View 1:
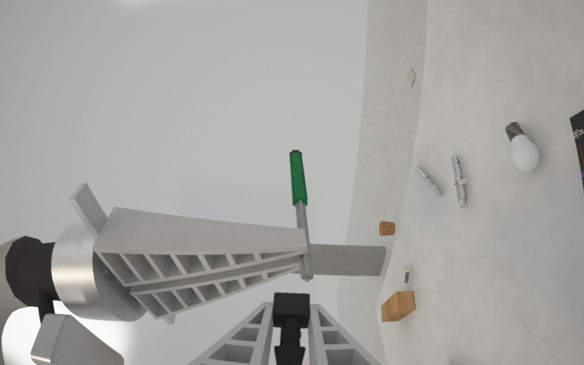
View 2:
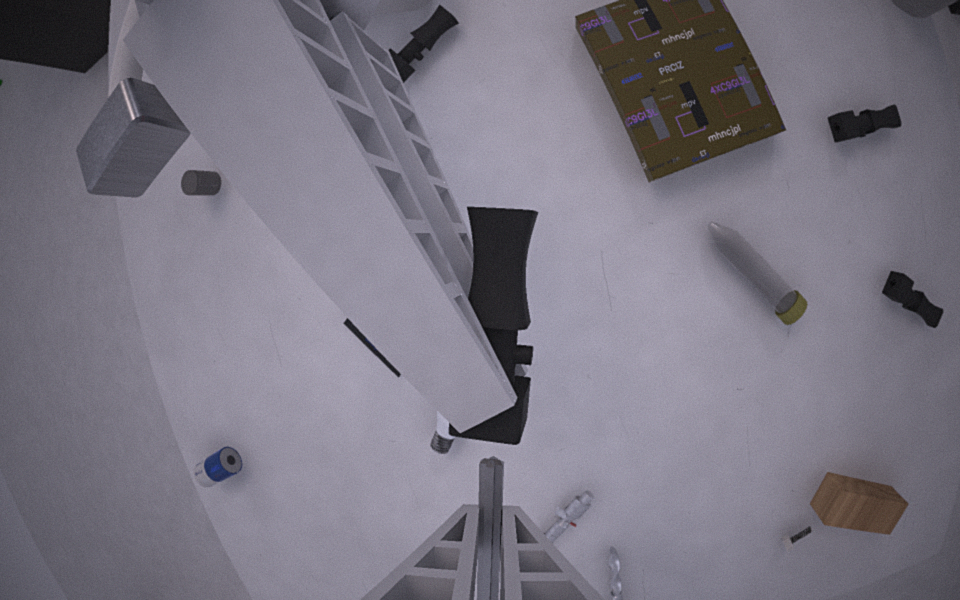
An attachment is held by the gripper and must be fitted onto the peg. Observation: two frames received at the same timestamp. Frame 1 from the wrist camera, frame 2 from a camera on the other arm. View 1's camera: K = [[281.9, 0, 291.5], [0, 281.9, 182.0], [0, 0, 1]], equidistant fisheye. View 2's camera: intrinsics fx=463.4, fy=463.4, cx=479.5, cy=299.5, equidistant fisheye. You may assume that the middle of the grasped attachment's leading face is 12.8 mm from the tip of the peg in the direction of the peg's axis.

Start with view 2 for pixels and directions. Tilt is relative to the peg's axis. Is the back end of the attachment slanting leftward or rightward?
It slants rightward.
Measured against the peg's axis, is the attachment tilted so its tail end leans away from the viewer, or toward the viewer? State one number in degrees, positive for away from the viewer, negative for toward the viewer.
-5
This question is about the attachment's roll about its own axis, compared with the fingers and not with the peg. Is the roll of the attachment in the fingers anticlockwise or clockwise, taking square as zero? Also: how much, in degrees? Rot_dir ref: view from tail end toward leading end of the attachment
0 degrees
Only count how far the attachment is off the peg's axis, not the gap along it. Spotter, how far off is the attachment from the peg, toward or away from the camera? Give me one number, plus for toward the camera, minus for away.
+8.8 mm
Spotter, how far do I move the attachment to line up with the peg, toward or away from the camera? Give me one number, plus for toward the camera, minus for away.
-8.8 mm
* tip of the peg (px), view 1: (307, 279)
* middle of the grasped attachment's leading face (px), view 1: (291, 300)
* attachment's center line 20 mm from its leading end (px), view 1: (290, 336)
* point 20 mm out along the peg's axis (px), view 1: (310, 311)
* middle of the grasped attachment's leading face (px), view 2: (489, 426)
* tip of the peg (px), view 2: (491, 458)
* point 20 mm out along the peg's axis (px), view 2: (493, 390)
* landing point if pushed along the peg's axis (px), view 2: (488, 472)
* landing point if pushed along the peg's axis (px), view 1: (290, 280)
